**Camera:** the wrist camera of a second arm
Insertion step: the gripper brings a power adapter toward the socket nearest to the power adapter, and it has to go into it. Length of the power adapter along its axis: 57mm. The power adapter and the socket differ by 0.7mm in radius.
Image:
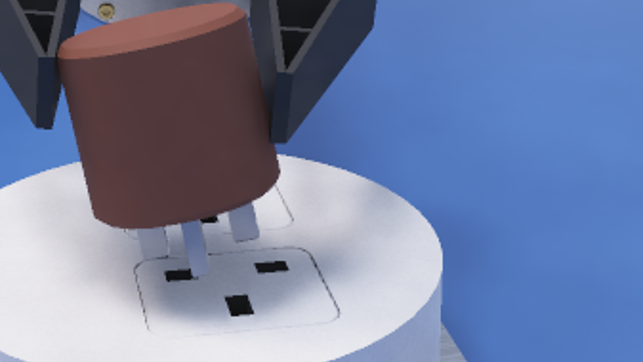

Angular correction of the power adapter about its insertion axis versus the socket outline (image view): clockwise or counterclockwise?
counterclockwise
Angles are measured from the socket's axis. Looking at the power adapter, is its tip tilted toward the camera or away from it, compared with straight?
toward
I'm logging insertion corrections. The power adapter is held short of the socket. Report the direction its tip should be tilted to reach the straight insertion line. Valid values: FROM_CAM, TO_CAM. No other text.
FROM_CAM
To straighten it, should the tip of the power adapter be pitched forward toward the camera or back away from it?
The tip should be pitched back away from the camera.
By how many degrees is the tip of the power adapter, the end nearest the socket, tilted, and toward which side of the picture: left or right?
11° to the right
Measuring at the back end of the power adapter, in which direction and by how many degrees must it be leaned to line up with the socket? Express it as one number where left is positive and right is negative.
-11°
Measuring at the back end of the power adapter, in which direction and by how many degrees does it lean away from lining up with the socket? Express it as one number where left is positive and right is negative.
+11°
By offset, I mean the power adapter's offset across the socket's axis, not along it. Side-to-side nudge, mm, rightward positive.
7.2 mm
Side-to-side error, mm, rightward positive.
-7.2 mm
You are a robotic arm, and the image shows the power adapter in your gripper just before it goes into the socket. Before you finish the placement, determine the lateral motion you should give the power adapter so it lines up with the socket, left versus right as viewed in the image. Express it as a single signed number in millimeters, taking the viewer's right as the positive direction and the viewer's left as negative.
+7.2 mm
